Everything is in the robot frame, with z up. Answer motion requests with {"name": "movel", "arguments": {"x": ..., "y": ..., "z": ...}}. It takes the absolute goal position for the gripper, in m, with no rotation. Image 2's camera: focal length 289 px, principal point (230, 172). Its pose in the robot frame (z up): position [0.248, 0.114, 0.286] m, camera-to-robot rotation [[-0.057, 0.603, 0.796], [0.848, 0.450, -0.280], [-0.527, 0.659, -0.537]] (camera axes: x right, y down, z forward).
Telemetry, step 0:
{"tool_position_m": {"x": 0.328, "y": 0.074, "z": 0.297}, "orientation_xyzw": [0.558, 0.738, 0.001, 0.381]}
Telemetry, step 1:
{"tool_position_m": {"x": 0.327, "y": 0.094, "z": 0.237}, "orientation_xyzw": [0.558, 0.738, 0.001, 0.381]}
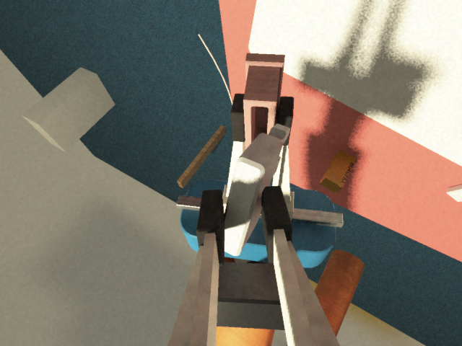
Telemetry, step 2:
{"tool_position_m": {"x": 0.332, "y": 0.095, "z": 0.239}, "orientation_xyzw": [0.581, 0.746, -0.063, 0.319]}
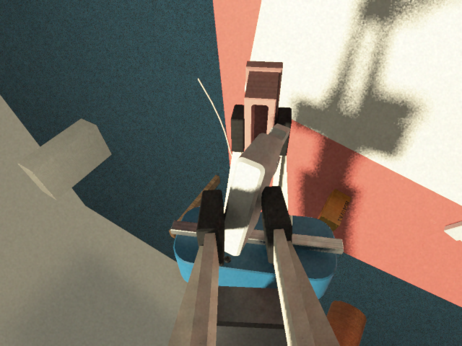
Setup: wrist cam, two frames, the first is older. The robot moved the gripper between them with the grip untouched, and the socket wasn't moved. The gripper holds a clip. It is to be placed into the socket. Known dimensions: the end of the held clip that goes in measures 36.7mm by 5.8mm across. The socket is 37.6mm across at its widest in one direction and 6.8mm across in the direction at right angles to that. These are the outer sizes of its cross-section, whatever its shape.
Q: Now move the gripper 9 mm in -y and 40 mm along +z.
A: {"name": "movel", "arguments": {"x": 0.332, "y": 0.086, "z": 0.279}}

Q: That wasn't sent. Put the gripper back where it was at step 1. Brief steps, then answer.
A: Now at {"x": 0.332, "y": 0.095, "z": 0.239}
Move by {"x": -0.005, "y": -0.001, "z": -0.002}
x: 0.332 - 0.005 = 0.327
y: 0.095 - 0.001 = 0.094
z: 0.239 - 0.002 = 0.237
=> {"name": "movel", "arguments": {"x": 0.327, "y": 0.094, "z": 0.237}}

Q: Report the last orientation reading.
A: [0.581, 0.746, -0.063, 0.319]

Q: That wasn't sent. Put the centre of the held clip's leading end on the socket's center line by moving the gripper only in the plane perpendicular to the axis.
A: {"name": "movel", "arguments": {"x": 0.333, "y": 0.089, "z": 0.242}}
